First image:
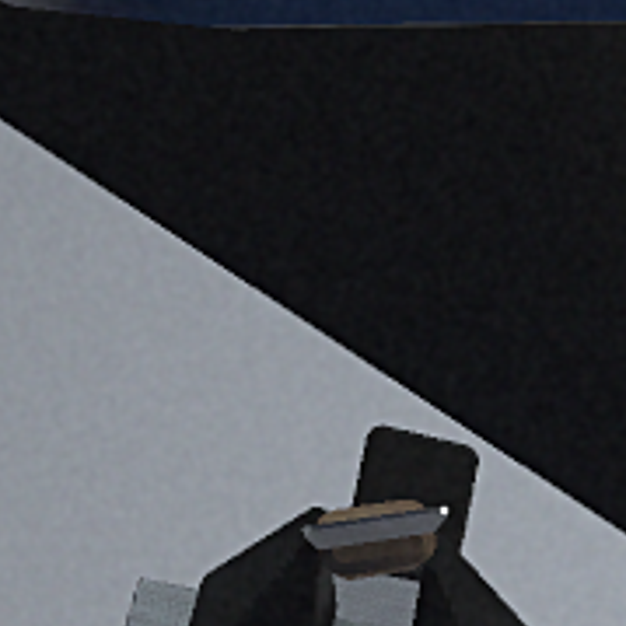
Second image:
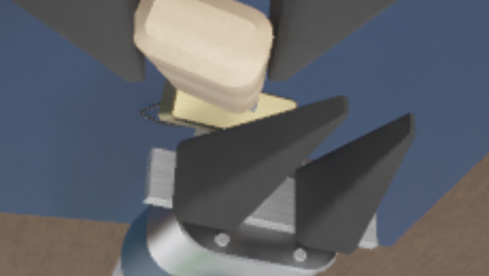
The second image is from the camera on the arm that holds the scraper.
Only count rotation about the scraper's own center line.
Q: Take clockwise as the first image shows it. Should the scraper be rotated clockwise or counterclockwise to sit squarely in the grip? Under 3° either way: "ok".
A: clockwise

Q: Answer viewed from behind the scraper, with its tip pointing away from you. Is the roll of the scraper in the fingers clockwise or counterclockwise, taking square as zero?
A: clockwise

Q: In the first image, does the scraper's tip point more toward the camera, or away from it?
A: toward

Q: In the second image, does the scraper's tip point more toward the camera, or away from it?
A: away
